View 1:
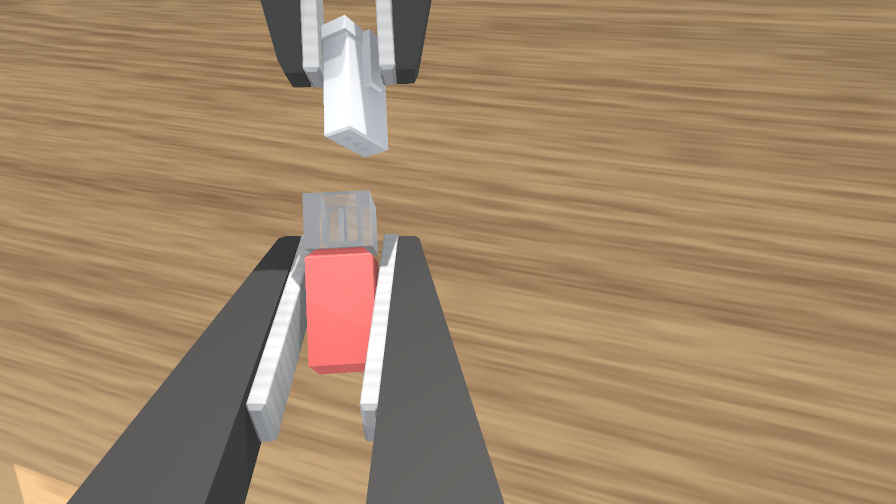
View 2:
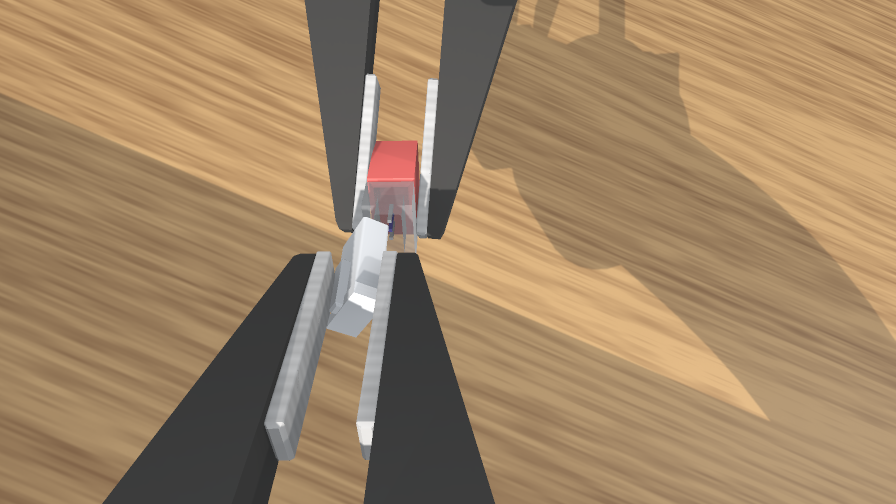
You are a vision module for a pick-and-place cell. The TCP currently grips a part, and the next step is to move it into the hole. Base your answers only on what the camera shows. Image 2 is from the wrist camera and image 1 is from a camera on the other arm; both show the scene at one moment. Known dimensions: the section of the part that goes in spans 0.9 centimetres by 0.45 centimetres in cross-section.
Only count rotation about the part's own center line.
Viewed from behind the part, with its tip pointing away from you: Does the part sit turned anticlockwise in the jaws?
No
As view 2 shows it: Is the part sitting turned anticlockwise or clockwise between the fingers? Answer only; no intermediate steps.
Clockwise
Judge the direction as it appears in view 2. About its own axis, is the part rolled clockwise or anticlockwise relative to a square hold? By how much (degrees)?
Clockwise, 32°
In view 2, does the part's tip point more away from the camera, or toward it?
Away
